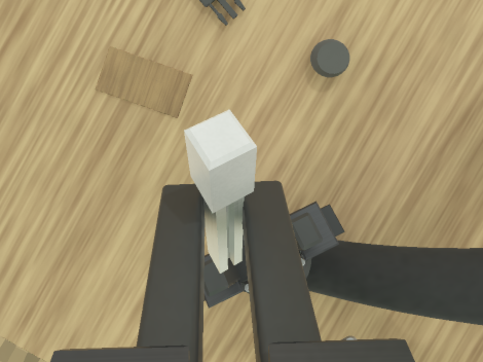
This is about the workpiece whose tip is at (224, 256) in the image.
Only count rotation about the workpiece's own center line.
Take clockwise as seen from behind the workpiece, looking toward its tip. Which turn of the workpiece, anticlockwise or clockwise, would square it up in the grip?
Clockwise
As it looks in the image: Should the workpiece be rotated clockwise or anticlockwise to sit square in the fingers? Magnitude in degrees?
27.5° clockwise
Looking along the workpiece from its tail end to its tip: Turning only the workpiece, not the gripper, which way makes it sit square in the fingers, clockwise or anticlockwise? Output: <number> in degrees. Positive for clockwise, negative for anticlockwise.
27.5
